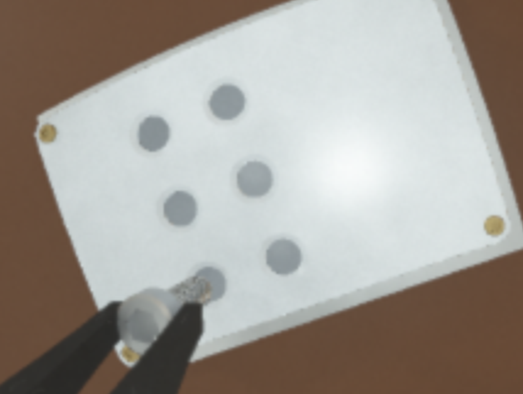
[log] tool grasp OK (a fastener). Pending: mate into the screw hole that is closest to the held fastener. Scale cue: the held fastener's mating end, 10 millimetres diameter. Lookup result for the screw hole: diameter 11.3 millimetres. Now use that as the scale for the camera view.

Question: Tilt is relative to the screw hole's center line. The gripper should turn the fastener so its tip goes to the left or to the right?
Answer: So the tip goes to the left.
